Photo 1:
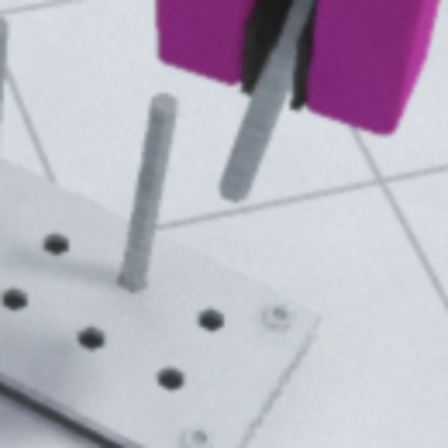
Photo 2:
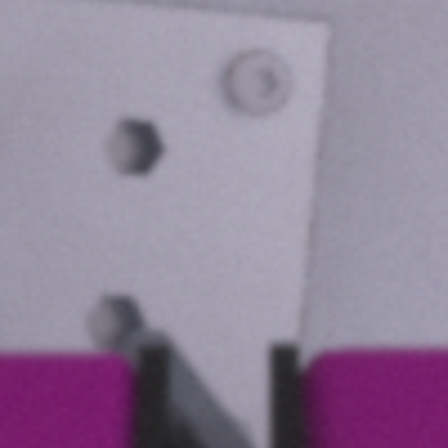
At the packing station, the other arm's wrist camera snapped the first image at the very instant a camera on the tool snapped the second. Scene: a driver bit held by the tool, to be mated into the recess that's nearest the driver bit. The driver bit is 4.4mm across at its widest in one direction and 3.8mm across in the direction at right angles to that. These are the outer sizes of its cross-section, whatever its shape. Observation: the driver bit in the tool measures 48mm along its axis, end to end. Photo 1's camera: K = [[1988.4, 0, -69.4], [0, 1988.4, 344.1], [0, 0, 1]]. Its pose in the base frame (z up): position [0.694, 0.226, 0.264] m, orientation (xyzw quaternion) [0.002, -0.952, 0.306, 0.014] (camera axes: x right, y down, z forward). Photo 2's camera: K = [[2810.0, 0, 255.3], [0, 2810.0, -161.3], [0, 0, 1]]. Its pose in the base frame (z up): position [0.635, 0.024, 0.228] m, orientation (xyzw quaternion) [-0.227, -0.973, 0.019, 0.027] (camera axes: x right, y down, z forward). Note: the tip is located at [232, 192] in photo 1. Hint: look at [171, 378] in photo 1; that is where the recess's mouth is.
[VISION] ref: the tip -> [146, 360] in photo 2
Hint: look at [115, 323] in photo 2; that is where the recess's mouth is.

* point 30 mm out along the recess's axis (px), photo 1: [196, 261]
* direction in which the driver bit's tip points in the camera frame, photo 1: [-0.10, 0.54, 0.83]
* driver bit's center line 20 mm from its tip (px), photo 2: [180, 411]
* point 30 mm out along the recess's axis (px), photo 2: [113, 378]
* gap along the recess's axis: 44 mm
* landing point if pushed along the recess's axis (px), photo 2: [144, 283]
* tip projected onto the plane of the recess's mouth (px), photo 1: [191, 369]
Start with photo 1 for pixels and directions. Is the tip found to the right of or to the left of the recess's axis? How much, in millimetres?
right, 3 mm
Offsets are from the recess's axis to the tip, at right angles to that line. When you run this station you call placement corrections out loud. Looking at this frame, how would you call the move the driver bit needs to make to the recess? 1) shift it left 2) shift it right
1
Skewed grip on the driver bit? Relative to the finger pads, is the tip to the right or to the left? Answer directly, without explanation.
left
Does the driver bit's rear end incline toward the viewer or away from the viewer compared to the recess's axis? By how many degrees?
toward, 1 deg
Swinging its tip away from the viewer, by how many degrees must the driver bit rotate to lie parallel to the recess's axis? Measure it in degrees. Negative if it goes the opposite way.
-1
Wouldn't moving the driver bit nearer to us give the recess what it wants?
Yes
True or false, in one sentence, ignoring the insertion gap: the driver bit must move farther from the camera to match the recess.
False, it must not move farther from the camera.
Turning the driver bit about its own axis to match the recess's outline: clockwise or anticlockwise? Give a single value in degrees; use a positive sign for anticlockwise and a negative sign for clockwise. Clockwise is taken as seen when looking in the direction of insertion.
-6
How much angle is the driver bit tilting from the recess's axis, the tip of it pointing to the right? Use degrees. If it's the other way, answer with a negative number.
-5
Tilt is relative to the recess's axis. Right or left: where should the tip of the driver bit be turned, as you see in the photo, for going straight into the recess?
right
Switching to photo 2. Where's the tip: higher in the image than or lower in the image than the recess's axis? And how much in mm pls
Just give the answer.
higher, 3 mm
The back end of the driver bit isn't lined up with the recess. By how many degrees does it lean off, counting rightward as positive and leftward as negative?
+5°
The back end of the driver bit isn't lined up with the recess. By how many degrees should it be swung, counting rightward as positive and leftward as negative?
-5°
